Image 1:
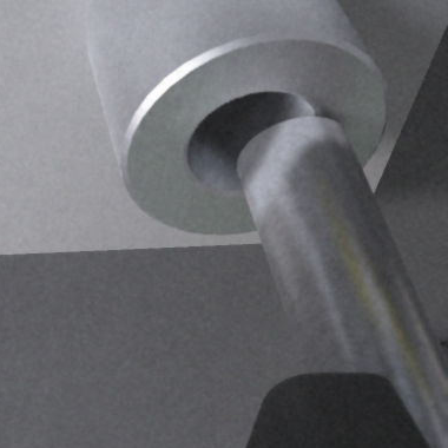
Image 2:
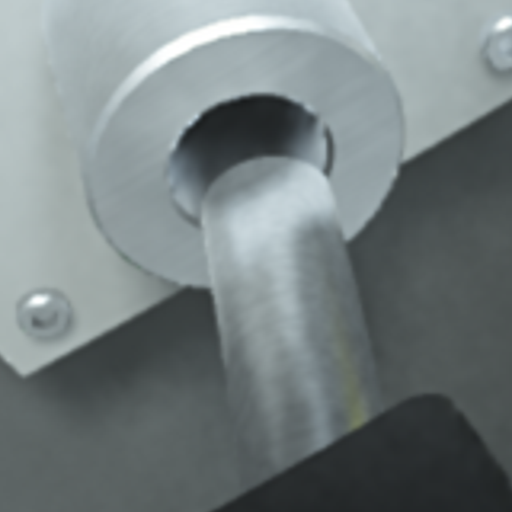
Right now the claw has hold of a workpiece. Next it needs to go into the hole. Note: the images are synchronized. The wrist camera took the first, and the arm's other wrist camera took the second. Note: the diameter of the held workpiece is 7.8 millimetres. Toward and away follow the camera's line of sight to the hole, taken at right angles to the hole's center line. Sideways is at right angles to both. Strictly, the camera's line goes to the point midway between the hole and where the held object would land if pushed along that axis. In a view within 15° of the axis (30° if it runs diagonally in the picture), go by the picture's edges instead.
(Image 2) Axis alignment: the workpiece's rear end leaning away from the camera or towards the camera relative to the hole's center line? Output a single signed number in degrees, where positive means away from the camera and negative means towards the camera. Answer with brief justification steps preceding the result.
If it were straight, the workpiece would be seen about 43° from end-on
It's seen about 45° from end-on
Its rear end leans 45 - 43 = 2° away from the camera, so its leading end points towards the camera
Answer: 2

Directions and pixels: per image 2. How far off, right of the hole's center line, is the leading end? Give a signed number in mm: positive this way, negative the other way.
0.1

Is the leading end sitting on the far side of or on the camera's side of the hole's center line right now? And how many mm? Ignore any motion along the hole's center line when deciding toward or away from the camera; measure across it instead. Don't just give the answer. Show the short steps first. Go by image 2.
Image 2: leading end at (267, 207), hole at (250, 167)
Image 1: leading end at (291, 154), hole at (253, 146)
Let g be the gap along the axis, d the offset away from image 2's camera, and s the offset to the right in image 2
s ≈ 0.1 mm
In image 2 it looks 2.5 mm out along the axis: 0.66 g + 0.75 d = 2.5
In image 1 it looks 2.2 mm across the axis (right is positive): 0.77 d + 0.64 s = 2.2
Solving: g = 0.6 mm, d = 2.8 mm
Answer: Far side, 2.8 mm

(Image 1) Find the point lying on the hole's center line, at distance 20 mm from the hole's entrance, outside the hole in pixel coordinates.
(346, 362)

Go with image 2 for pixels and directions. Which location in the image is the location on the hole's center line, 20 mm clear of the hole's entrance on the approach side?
(349, 440)

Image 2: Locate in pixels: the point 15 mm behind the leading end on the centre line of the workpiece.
(308, 420)

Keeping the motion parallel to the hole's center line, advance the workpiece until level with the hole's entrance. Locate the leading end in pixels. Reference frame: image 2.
(264, 200)

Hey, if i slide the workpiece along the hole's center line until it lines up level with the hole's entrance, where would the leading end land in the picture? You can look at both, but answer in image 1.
(289, 149)
